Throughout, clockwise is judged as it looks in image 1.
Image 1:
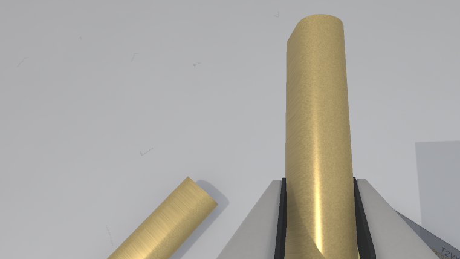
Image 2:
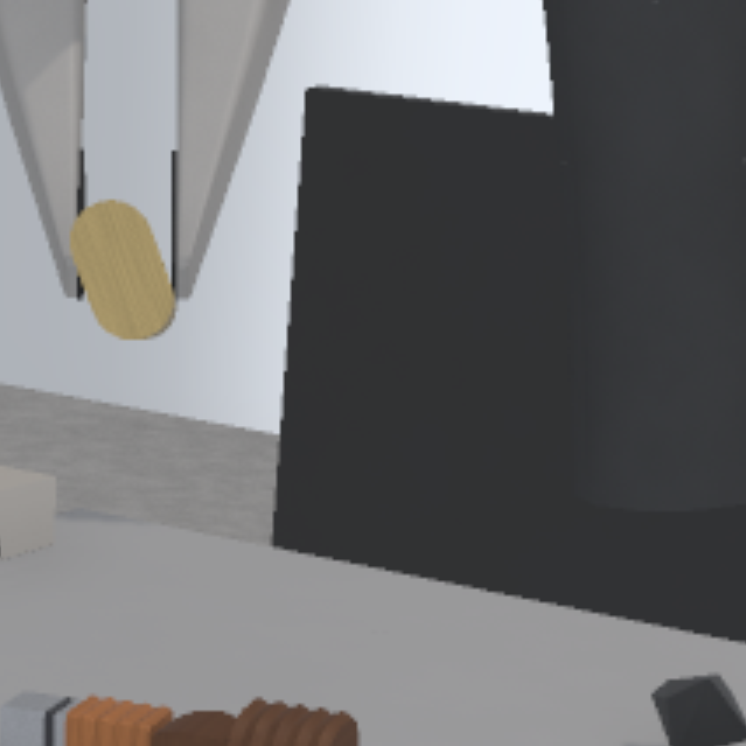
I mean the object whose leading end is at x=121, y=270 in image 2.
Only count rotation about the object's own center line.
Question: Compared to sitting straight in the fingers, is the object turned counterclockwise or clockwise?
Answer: clockwise
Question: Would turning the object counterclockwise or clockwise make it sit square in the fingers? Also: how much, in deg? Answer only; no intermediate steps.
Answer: counterclockwise, 20°
